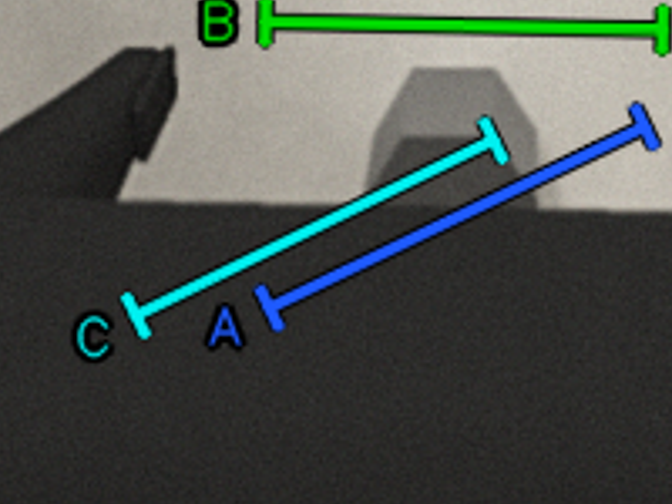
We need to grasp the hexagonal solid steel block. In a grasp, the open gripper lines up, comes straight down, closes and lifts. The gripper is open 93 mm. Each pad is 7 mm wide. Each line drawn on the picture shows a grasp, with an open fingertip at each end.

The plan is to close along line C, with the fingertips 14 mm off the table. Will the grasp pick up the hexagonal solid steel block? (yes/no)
no
